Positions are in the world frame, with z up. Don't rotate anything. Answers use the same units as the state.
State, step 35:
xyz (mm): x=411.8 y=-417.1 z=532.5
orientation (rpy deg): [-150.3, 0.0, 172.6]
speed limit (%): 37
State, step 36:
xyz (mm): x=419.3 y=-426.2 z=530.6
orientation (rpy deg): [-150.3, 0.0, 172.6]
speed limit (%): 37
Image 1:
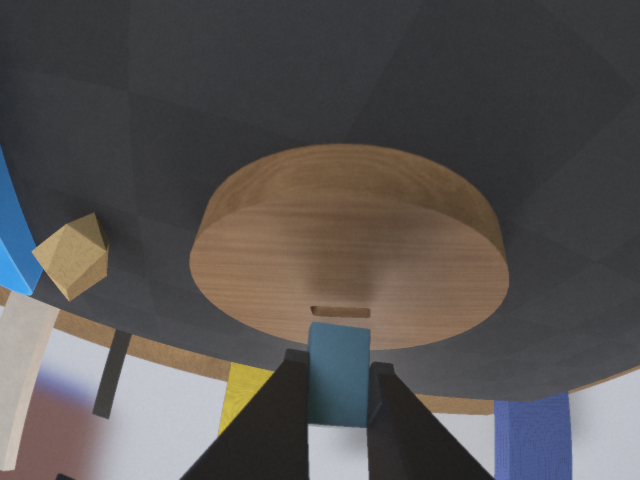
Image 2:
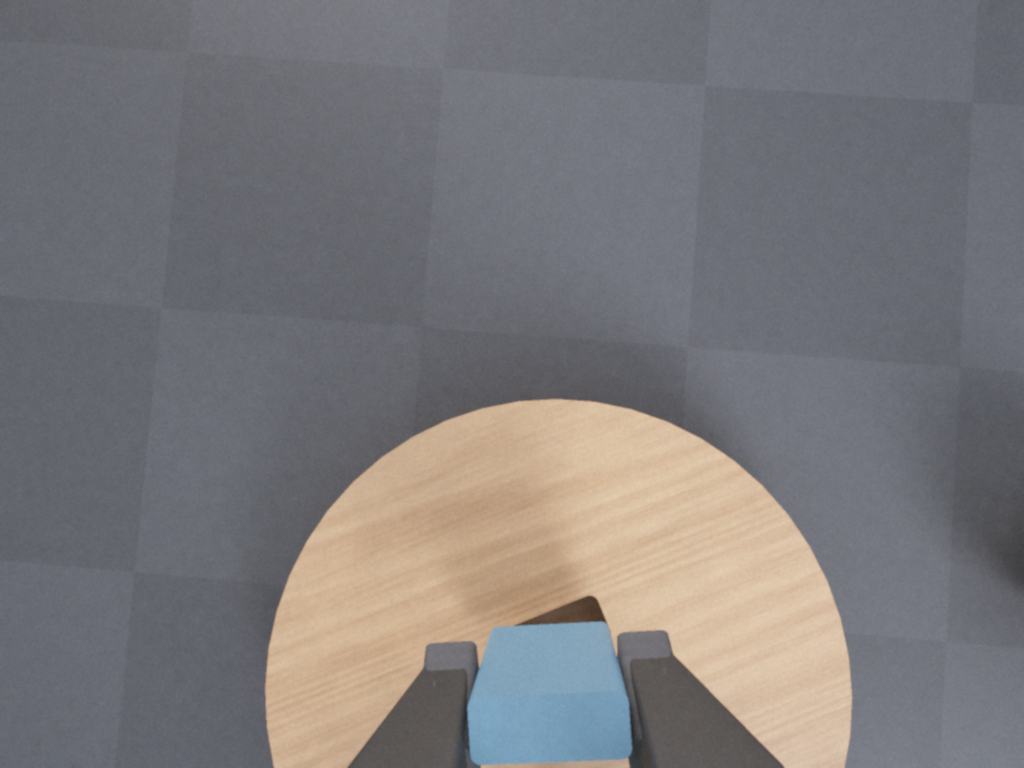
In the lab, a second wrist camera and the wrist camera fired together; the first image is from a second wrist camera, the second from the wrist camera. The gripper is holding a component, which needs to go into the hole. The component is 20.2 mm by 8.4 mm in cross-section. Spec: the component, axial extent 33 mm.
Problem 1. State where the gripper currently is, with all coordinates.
x=419.3 y=-426.2 z=530.6
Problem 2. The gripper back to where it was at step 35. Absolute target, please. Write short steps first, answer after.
Now at x=419.3 y=-426.2 z=530.6
Move by x=-7.5 y=9.1 z=1.9
x: 419.3 - 7.5 = 411.8
y: -426.2 + 9.1 = -417.1
z: 530.6 + 1.9 = 532.5
Final answer: x=411.8 y=-417.1 z=532.5
